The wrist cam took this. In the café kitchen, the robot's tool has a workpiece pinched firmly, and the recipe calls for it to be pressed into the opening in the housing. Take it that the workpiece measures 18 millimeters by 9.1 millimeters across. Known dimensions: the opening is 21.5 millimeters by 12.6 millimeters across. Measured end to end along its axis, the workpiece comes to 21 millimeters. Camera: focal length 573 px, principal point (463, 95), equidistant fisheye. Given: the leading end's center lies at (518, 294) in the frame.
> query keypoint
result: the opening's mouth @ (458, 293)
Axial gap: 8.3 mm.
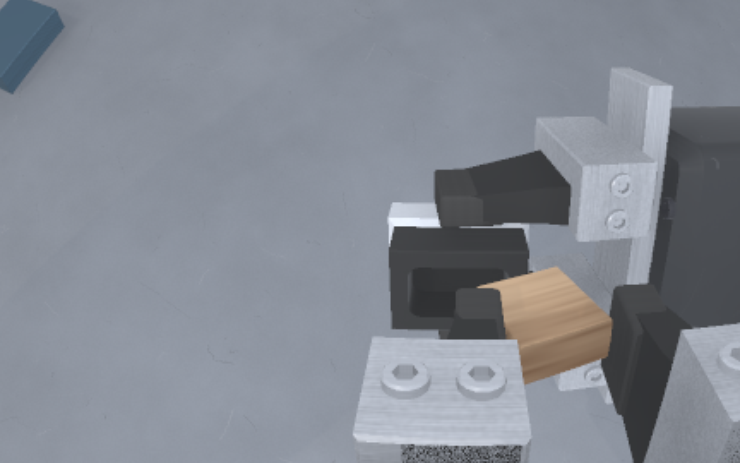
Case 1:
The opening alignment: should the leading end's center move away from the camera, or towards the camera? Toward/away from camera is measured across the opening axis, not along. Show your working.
Leading end at (518, 294), opening at (458, 293)
Gap along the axis ≈ 8.3 mm
Pushed straight in, it lands at (514, 274)
Its miss has a component of 13.7 px towards the camera
Scale that way ≈ 3.99 px/mm
Offset = 13.7 / 3.99 = 3.4 mm
Final answer: away
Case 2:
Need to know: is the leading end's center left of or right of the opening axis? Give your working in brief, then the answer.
Leading end at (518, 294), opening at (458, 293)
Gap along the axis ≈ 8.3 mm
Pushed straight in, it lands at (514, 274)
Its miss has a component of 57.7 px right
Scale that way ≈ 4.73 px/mm
Offset = 57.7 / 4.73 = 12.2 mm
Final answer: right
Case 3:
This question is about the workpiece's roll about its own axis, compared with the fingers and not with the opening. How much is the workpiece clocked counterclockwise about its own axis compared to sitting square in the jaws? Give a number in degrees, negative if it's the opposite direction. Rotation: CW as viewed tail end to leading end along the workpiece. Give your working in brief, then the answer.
Across its leading end, its midline runs from (475, 305) to (558, 283)
Square in the fingers, that would run from (475, 302) to (558, 286)
So it's rolled about 5° counterclockwise
Final answer: 5
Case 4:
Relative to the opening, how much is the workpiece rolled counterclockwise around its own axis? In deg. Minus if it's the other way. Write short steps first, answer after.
Across its leading end, its midline runs from (475, 305) to (558, 283)
Matched to the opening, that would run from (475, 302) to (558, 286)
So it's rolled about 5° counterclockwise
Final answer: 5
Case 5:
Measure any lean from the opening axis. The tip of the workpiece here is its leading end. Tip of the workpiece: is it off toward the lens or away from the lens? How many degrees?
Toward the lens, 2°
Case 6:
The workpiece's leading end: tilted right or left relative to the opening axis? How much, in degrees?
18° left
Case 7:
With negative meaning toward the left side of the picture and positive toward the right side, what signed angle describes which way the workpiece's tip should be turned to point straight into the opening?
+18°
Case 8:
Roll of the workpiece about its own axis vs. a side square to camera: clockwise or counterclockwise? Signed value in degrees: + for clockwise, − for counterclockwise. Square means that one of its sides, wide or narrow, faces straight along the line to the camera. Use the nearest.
31
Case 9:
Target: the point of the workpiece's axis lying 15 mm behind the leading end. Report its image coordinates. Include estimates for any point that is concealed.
(552, 335)
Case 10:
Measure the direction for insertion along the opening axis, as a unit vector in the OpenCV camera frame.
[-0.01, -0.20, 0.98]
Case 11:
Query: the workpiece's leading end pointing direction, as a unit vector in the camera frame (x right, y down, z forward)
[-0.33, -0.20, 0.92]
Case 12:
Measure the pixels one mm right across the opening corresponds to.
4.7
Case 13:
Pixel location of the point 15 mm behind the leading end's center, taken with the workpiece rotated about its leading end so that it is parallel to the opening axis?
(526, 338)
